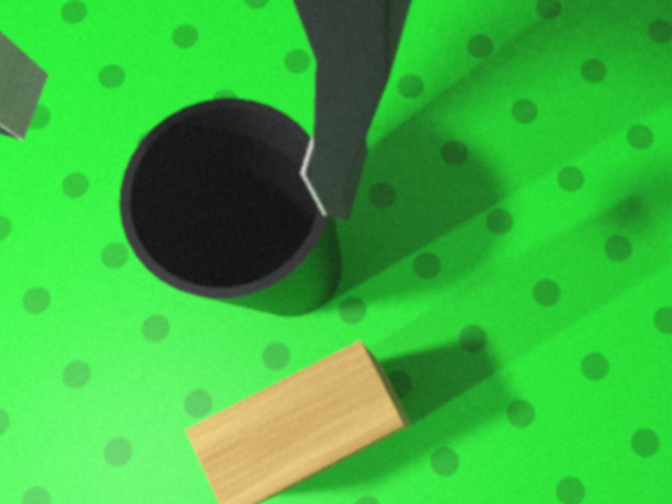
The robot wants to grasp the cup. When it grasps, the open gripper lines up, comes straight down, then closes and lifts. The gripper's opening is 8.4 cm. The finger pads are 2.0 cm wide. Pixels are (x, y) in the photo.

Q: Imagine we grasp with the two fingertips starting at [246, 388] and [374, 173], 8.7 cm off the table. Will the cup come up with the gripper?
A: No.
